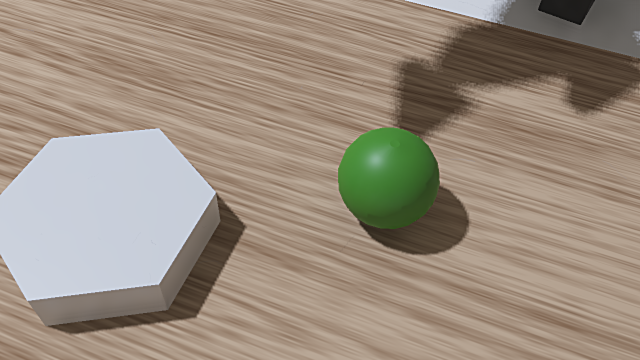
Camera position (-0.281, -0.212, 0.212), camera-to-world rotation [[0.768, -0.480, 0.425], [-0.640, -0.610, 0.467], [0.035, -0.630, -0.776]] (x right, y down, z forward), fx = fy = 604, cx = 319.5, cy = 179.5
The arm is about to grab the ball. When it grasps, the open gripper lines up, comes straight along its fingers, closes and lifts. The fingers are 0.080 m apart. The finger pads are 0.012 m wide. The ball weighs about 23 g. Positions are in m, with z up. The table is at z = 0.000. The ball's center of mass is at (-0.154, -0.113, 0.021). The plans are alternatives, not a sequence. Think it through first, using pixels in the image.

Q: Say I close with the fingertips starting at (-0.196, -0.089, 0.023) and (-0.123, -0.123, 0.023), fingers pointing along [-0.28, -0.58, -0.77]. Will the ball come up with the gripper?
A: Open fingertips: (270, 186) and (456, 153)
Their height above the table: 0.023 m
Way in: clear.
The fingers overlap it by 0.016 m from their tips.
Width at the pads: 0.039 m
Once gripped, the pads press on it about 15° from head-on.
Weight: about 23 g
Center of mass: (388, 178)
The pads can hold that.
Answer: Yes

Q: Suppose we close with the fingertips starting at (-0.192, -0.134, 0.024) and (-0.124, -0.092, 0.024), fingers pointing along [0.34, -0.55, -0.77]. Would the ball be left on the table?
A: Open fingertips: (354, 257) and (404, 112)
Their height above the table: 0.024 m
Way in: clear.
The fingers overlap it by 0.017 m from their tips.
Width at the pads: 0.040 m
Once gripped, the pads press on it about 15° from head-on.
Weight: about 23 g
Center of mass: (388, 178)
The pads can hold that.
Answer: No

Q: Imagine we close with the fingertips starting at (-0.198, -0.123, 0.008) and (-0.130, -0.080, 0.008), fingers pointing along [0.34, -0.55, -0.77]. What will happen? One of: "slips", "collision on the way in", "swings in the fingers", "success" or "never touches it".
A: Open fingertips: (318, 268) and (372, 129)
Their height above the table: 0.008 m
Way in: clear.
The fingers overlap it by 0.015 m from their tips.
They meet a corner or a slope.
That's too steep for friction to hold.
Answer: slips
